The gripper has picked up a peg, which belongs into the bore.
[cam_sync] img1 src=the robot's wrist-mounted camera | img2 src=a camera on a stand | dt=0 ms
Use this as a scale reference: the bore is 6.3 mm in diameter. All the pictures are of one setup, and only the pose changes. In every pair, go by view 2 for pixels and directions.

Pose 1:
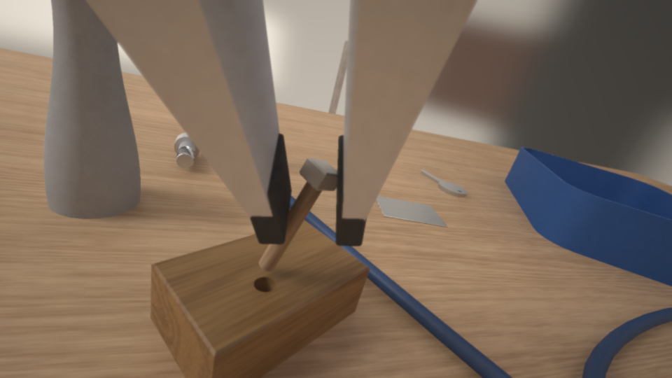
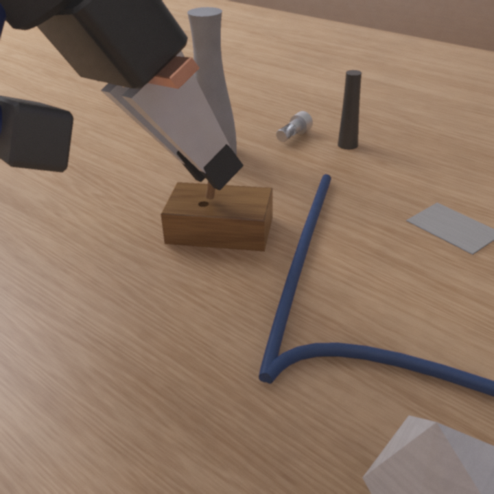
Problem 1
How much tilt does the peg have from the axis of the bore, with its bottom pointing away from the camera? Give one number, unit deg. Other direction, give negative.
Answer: 14
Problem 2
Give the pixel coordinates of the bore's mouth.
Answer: [203, 204]

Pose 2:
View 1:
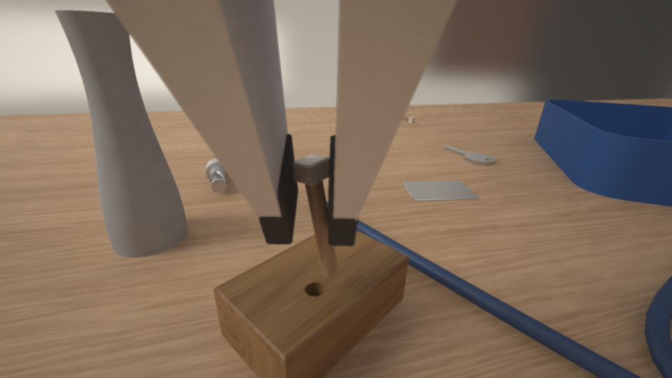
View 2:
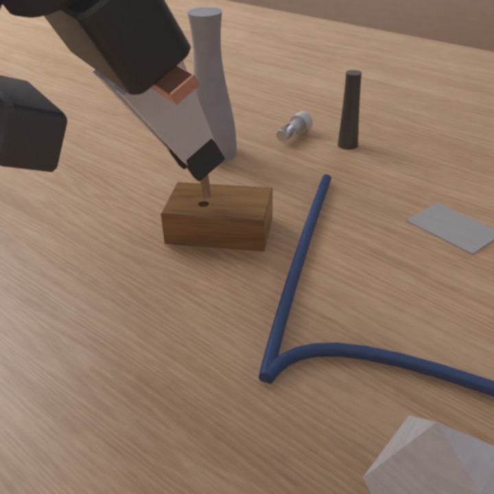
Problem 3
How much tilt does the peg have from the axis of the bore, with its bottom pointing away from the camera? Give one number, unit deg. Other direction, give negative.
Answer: -9
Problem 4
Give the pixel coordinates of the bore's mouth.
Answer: [203, 204]

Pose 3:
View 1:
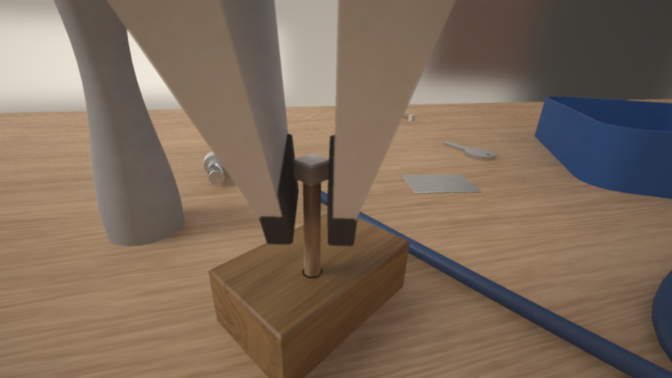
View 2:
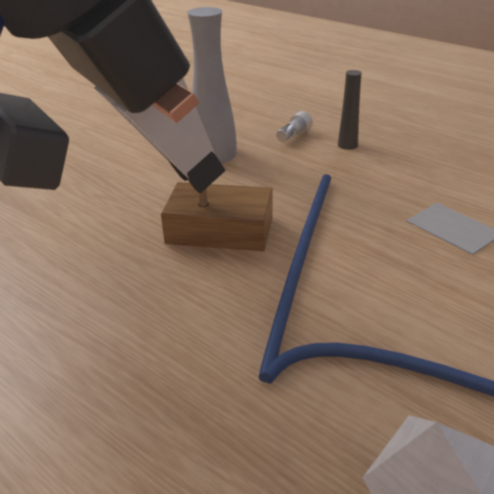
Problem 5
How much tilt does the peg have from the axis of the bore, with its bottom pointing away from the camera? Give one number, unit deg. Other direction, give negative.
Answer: 0
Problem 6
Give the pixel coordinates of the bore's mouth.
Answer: [203, 204]

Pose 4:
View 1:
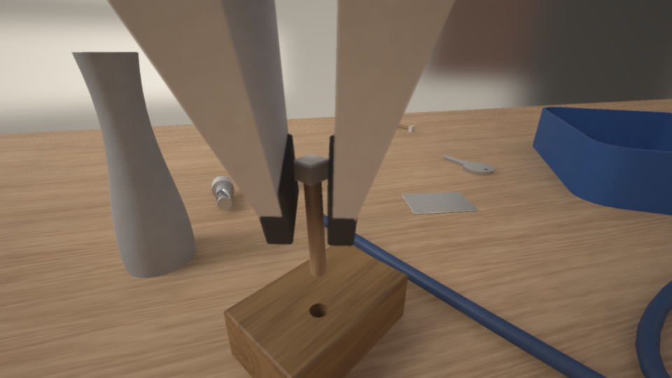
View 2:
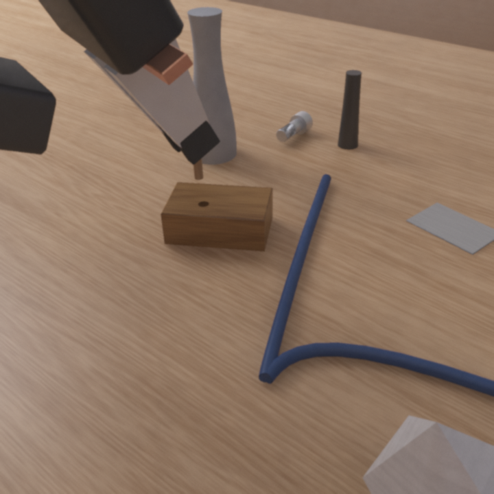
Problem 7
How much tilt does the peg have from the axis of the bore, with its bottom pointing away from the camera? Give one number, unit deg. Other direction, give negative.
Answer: -2
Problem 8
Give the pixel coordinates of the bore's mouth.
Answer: [203, 204]

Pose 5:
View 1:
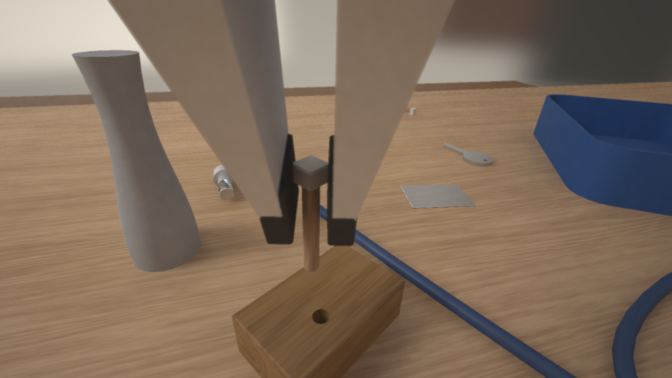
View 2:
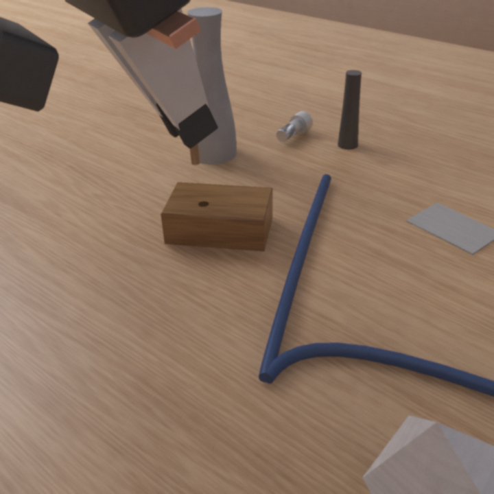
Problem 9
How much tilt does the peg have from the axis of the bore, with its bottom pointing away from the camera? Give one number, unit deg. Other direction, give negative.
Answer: 2
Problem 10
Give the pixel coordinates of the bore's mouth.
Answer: [203, 204]

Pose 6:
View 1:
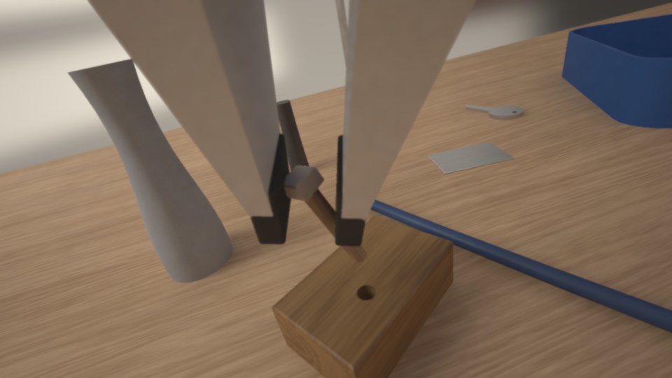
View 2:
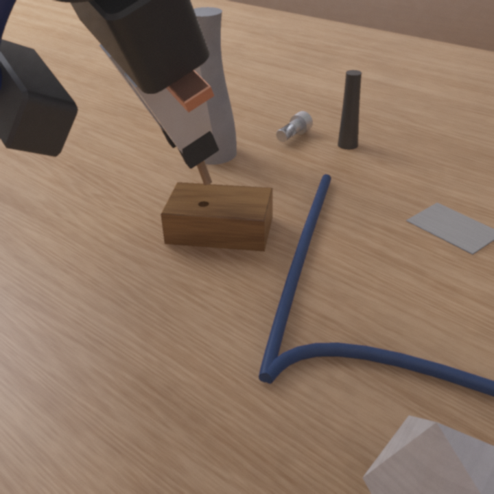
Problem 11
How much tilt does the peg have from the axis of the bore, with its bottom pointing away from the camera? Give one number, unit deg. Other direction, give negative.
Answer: -13
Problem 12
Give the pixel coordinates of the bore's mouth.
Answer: [203, 204]
